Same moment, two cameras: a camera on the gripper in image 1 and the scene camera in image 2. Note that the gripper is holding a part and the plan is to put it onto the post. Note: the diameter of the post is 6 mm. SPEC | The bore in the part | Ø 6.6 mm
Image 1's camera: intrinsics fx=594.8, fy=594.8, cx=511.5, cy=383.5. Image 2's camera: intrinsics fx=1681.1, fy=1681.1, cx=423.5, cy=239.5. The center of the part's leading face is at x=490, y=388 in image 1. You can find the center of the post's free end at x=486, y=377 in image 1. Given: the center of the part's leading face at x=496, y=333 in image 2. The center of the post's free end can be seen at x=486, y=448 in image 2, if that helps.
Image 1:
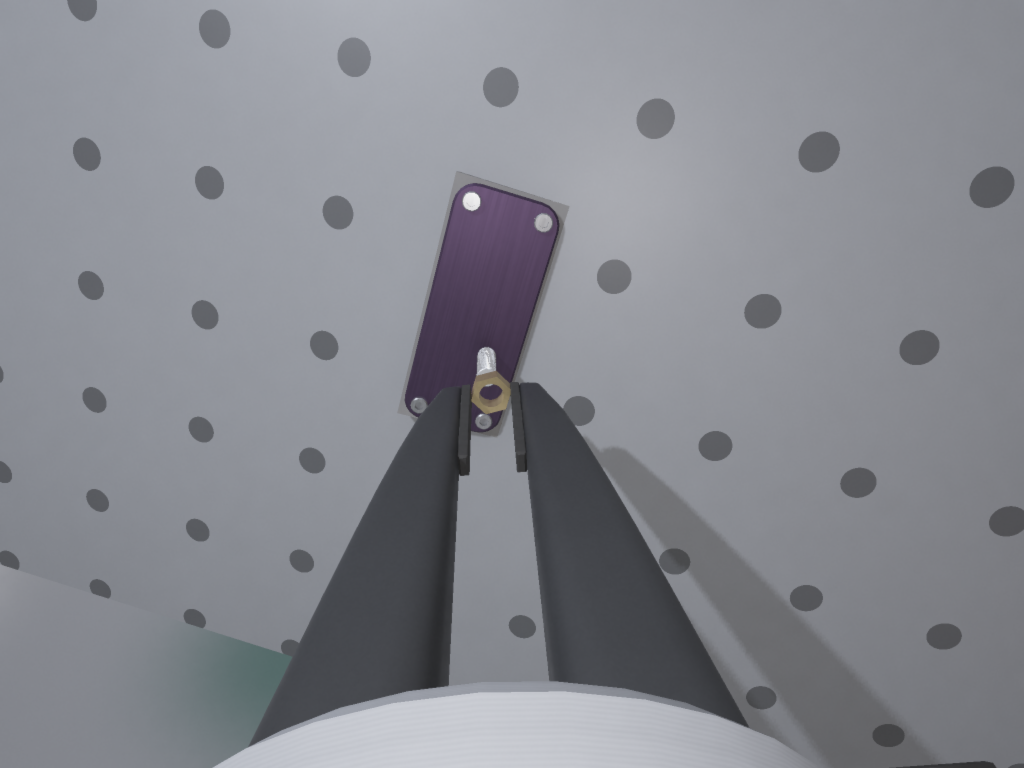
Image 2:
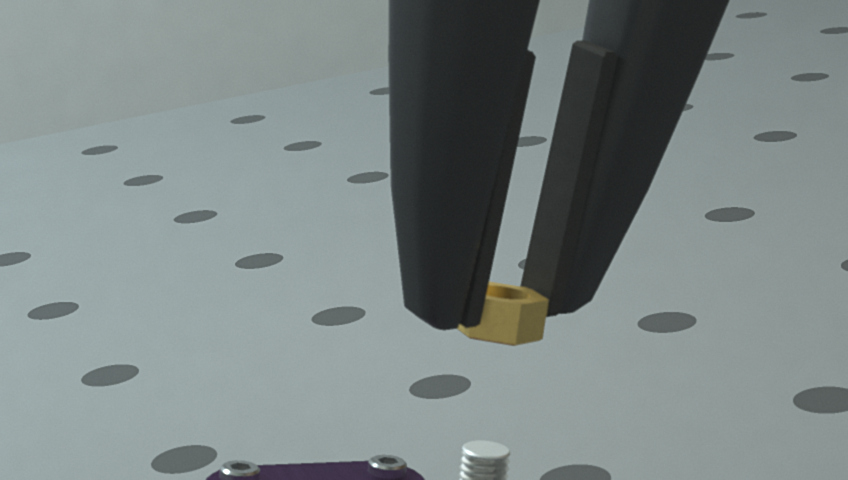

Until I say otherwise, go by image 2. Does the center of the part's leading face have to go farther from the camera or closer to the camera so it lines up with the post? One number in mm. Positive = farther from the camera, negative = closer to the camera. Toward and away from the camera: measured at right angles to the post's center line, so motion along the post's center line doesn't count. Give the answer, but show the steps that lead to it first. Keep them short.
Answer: Image 2: leading end at x=496, y=333, post at x=486, y=448
Image 1: leading end at x=490, y=388, post at x=486, y=377
Let g be the gap along the axis, d the offset away from image 2's camera, and s the offset to the right in image 2
s ≈ -0.3 mm
In image 2 it looks 13.6 mm out along the axis: 0.94 g + 0.33 d = 13.6
In image 1 it looks 3.0 mm out along the axis: 0.35 g - 0.72 d + 0.6 s = 3.0
Solving: g = 13.7 mm, d = 2.2 mm
Answer: -2.2
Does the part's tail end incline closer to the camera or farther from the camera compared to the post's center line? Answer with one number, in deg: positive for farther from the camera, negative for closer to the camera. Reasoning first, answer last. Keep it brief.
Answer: If it were straight, the part would be seen about 74° from end-on
It's seen about 76° from end-on
Its tail end leans 76 - 74 = 2° farther from the camera, so its leading end points closer to the camera
Answer: 2
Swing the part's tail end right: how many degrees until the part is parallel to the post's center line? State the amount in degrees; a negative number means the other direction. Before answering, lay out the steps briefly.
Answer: Leading end at x=496, y=333
10 mm back along its center line: x=508, y=252
If it were straight, that would be at x=505, y=252
The difference has a component of 2.7 px right
At about 8.5 px/mm, that's 2.7 / 8.5 = 0.3 mm
Its tail end leans asin(0.3 / 10) = 2° that way, so its leading end points left
Answer: -2
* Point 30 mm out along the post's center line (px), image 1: x=486, y=419
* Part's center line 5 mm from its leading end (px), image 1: x=491, y=395
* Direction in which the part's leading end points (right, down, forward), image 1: [-0.08, -0.36, 0.93]
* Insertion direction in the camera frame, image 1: [-0.04, -0.36, 0.93]
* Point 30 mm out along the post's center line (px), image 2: x=513, y=203
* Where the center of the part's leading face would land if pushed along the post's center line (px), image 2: x=484, y=442
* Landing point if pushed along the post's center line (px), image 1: x=490, y=371
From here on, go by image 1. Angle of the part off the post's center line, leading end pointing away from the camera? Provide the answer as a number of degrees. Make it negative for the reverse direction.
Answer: 0
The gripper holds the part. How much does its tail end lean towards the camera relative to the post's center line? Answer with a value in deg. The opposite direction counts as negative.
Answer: 0
